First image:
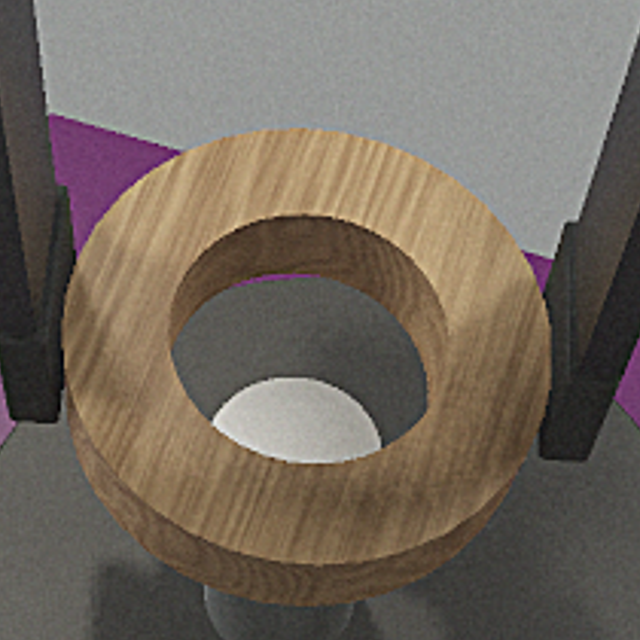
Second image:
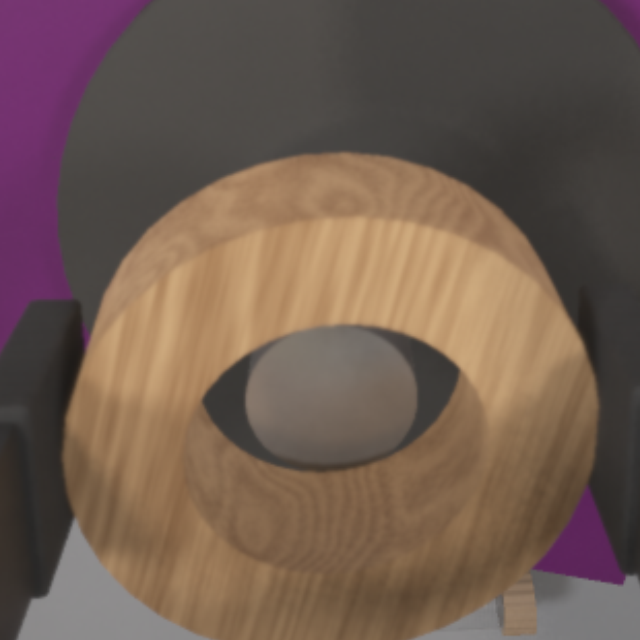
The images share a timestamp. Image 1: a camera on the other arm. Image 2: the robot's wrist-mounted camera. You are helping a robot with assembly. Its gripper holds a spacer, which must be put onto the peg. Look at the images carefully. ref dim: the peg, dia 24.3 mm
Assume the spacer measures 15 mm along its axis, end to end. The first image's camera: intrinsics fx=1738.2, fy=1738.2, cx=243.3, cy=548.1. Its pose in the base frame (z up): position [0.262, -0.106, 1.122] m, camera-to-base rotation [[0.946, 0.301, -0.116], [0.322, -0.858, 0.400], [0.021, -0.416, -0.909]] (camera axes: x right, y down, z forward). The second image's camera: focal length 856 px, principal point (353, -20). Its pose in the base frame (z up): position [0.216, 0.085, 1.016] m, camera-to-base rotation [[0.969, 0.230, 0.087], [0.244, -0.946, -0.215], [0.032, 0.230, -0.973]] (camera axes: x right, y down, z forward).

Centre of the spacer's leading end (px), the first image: (297, 389)
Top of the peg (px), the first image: (293, 454)
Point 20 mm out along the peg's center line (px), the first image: (300, 380)
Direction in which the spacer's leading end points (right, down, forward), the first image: [-0.07, 0.37, 0.93]
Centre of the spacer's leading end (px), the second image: (330, 364)
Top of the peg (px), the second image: (331, 400)
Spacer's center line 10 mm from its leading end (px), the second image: (335, 420)
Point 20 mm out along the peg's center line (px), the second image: (333, 520)
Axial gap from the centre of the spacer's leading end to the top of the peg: 3.2 mm
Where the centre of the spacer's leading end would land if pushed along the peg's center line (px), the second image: (330, 348)
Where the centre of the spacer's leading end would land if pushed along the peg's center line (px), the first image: (296, 400)

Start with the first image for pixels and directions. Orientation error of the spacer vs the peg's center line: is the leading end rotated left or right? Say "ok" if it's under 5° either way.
ok

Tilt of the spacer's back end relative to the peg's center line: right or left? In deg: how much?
Right, 3.2°

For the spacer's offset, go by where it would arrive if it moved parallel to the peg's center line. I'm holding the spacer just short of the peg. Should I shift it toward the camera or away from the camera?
I should shift it toward the camera.

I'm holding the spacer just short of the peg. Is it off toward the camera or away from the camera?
It's off away from the camera.

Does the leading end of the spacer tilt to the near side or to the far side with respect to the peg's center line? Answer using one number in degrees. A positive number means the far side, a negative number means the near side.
+2.5
